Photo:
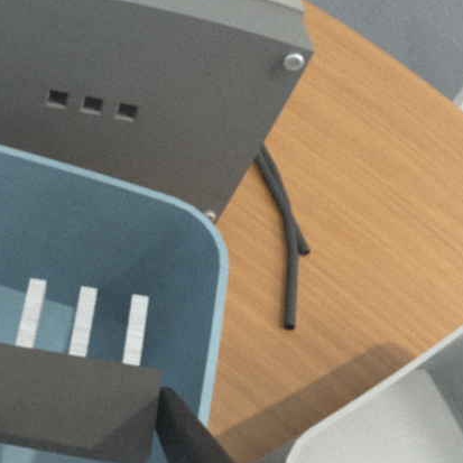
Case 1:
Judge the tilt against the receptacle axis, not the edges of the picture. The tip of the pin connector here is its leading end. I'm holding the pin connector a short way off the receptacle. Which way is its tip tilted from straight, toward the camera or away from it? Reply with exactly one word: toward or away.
toward
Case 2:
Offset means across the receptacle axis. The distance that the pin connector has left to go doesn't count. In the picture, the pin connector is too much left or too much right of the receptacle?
Too much right
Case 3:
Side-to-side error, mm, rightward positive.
4 mm
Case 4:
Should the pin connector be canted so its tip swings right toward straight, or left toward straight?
Left
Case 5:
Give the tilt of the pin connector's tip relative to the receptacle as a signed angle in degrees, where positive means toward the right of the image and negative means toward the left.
+4.7°
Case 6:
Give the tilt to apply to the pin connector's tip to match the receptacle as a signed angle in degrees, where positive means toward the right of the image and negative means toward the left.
-4.7°
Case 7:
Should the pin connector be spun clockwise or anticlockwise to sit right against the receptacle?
clockwise
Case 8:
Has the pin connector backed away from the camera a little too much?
No
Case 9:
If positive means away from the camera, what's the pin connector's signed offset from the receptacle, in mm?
-15 mm
